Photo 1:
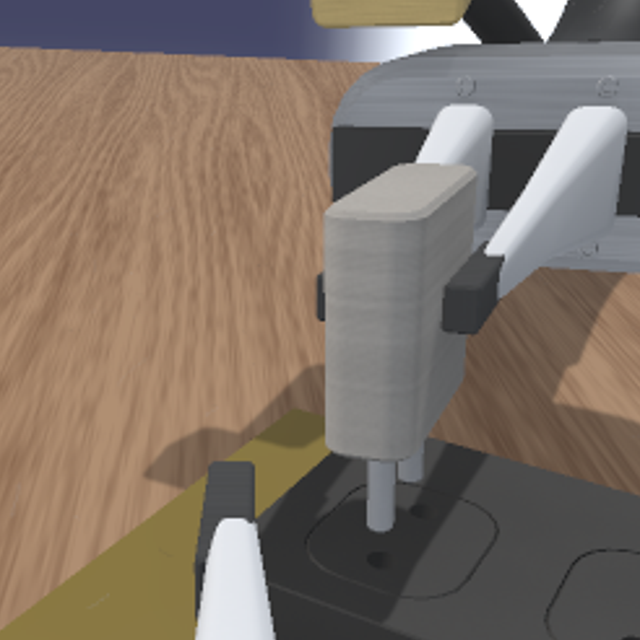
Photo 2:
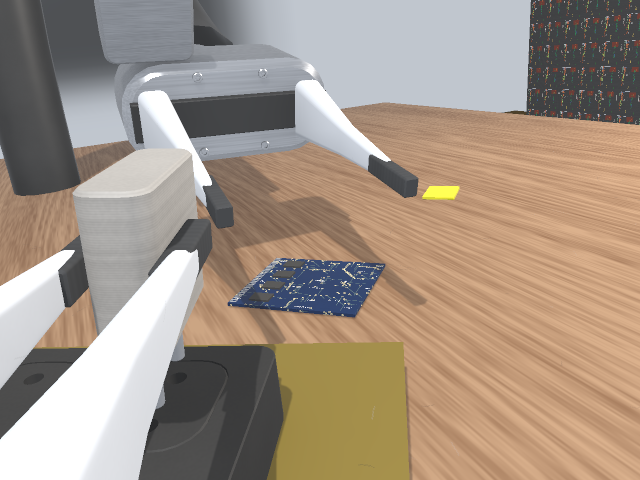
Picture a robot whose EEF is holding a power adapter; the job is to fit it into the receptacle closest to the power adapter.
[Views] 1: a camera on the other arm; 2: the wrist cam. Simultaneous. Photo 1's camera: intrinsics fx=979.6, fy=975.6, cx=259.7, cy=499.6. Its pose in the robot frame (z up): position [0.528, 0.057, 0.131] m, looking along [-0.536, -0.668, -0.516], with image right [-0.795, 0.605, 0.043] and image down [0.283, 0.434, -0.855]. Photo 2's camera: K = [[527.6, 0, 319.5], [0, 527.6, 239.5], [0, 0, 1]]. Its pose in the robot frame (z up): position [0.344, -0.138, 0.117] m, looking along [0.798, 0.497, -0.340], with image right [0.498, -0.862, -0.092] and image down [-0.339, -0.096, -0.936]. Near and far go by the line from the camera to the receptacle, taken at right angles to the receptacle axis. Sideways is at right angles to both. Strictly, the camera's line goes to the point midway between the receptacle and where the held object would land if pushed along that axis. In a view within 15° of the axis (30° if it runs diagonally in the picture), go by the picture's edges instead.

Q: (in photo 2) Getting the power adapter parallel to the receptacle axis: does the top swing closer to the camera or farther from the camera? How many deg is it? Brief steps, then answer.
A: If it were straight, the power adapter would be seen about 59° from end-on
It's seen about 56° from end-on
Its top leans 59 - 56 = 3° closer to the camera, so its lower end points farther from the camera
=> 3° farther
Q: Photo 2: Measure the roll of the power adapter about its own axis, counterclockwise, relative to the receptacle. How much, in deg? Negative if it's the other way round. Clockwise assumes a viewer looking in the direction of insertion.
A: 7
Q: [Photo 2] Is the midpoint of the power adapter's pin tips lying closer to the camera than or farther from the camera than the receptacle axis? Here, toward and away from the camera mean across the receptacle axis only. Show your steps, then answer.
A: Photo 2: lower end at [166, 379], receptacle at [162, 400]
Photo 1: lower end at [395, 501], receptacle at [403, 534]
Let g be the gap along the axis, d the offset away from photo 2's camera, and s the offset to the right in photo 2
s ≈ 2.0 mm
In photo 2 it looks 4.6 mm out along the axis: 0.84 g + 0.55 d = 4.6
In photo 1 it looks 5.5 mm out along the axis: 0.85 g - 0.52 d - 0.1 s = 5.5
Solving: g = 6.1 mm, d = -1.0 mm
=> closer
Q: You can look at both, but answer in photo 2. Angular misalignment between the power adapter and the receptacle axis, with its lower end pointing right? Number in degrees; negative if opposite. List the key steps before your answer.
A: Lower end at [166, 379]
50 mm back along its center line: [142, 183]
If it were straight, that would be at [122, 183]
The difference has a component of 18.9 px right
At about 4.9 px/mm, that's 18.9 / 4.9 = 3.9 mm
Its top leans asin(3.9 / 50) = 4° that way, so its lower end points left
=> -4
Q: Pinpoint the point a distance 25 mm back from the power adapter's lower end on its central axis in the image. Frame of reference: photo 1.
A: [400, 367]
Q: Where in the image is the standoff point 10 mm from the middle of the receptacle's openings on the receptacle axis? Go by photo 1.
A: [410, 486]
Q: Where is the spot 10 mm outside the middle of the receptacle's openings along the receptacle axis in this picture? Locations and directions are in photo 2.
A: [155, 366]
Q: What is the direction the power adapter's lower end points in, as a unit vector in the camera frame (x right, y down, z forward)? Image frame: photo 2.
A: [0.00, 0.93, 0.36]
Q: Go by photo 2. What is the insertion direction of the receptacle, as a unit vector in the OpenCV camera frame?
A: [0.09, 0.94, 0.34]
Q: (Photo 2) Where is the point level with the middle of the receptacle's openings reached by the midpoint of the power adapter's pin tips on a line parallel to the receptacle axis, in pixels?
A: [171, 400]
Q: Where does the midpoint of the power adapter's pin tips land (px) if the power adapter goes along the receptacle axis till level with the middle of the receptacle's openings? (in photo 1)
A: [391, 531]
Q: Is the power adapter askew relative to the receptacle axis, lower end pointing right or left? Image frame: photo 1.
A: right
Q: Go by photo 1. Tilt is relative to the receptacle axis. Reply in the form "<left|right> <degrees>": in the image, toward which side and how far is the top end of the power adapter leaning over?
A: left 5
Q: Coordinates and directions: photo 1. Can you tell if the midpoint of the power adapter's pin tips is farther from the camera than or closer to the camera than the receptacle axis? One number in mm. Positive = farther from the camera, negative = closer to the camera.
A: 0.6
